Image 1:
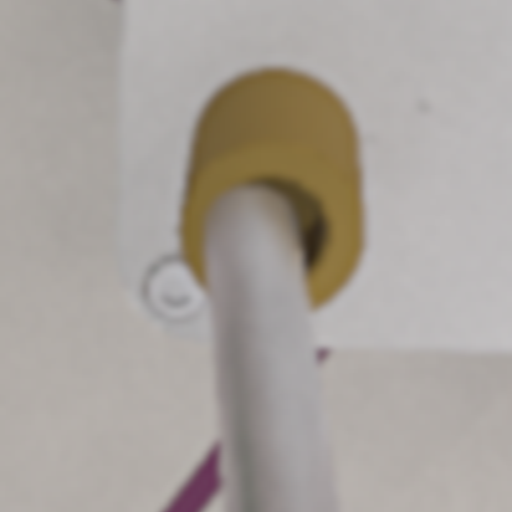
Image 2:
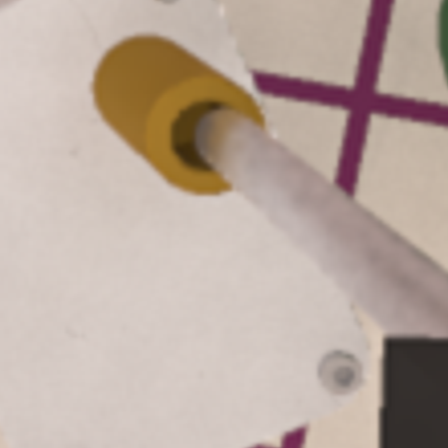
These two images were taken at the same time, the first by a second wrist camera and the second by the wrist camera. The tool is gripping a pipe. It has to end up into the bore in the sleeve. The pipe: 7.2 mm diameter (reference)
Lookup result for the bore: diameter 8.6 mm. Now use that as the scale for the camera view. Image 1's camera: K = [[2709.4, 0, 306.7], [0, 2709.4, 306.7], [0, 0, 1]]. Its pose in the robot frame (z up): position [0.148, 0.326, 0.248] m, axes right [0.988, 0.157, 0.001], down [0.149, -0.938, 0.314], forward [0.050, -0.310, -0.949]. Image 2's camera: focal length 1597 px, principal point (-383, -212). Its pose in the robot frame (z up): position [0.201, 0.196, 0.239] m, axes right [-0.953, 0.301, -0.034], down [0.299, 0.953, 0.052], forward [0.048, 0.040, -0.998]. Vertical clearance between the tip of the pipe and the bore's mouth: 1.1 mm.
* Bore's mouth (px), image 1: (272, 233)
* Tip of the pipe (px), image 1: (250, 229)
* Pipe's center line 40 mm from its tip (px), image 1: (276, 461)
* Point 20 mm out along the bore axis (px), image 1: (268, 314)
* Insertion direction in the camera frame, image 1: [0.00, -0.31, 0.95]
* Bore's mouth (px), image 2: (207, 136)
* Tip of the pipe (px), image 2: (225, 138)
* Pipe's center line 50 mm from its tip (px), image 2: (363, 256)
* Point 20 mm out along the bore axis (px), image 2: (268, 186)
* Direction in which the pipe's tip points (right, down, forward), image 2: [0.13, 0.00, 0.99]
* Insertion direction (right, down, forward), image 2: [0.03, -0.05, 1.00]
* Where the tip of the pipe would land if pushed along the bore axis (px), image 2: (222, 135)
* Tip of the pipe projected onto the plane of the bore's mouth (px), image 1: (250, 225)

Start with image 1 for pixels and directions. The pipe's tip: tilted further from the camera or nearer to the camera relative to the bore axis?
Nearer

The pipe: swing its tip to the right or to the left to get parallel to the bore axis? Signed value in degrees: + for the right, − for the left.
4

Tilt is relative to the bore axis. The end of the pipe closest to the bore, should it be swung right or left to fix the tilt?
It should be swung right.

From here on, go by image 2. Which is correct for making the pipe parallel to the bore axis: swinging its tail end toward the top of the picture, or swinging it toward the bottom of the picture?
Down

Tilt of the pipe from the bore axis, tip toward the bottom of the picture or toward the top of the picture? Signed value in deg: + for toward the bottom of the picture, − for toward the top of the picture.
3
